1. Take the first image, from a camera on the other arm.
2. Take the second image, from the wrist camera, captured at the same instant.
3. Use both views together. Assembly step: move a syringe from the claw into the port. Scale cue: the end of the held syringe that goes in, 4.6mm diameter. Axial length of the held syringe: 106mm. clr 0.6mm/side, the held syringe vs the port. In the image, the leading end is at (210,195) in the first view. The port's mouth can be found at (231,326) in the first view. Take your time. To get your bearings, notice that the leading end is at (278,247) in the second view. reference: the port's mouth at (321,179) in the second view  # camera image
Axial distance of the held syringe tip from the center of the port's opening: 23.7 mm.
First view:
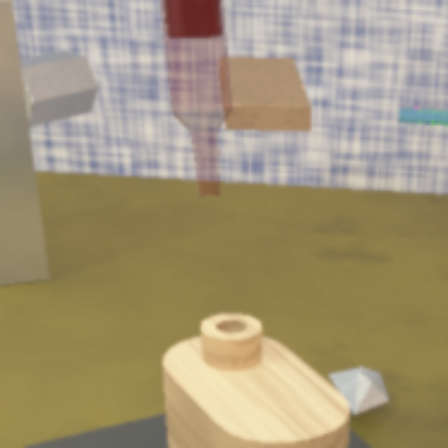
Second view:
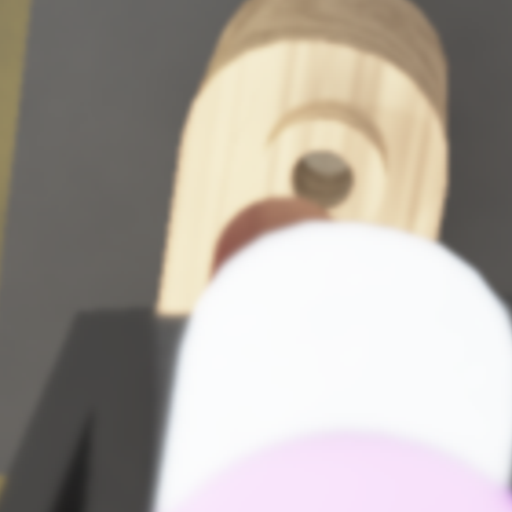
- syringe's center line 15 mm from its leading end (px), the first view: (201,99)
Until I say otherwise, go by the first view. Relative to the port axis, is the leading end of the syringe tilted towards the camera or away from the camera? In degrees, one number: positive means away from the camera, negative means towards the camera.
-15.8
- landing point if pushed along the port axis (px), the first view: (214,323)
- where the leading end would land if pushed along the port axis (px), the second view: (300,150)
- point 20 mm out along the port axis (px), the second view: (306,262)
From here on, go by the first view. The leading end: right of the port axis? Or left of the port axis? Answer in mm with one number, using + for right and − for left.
-3
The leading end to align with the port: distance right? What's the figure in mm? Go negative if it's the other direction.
3
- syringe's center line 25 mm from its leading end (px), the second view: (285,286)
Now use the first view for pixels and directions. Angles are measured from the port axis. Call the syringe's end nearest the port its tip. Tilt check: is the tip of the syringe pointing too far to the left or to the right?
right
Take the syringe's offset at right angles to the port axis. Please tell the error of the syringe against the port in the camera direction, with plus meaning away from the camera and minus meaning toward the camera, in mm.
+1 mm
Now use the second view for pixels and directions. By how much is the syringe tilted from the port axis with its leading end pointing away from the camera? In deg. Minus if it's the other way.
16.0
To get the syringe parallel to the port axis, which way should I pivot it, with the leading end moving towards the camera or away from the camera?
towards
